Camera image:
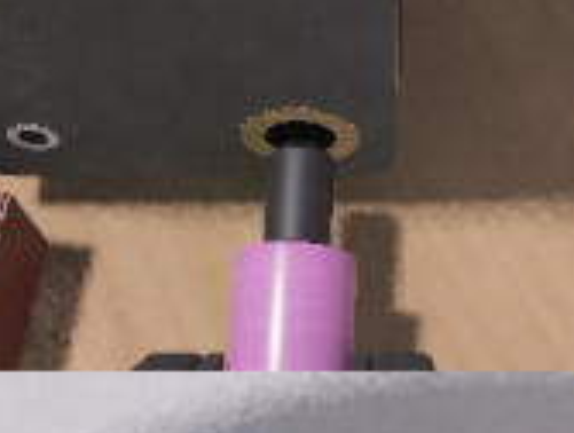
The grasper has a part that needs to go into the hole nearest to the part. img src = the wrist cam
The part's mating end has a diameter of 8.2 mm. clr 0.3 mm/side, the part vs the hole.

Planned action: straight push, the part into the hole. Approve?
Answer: Not yet. Tilt the part's back end 5° toward the camera, pivoting on its tip. Shift the part 1 mm toward the camera. Then push it straight in.
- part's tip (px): (302, 150)
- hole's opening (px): (300, 137)
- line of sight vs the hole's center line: 63°
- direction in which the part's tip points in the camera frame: [0.02, -0.95, 0.32]
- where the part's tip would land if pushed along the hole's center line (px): (303, 141)
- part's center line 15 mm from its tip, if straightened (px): (297, 263)
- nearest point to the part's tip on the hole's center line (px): (300, 146)
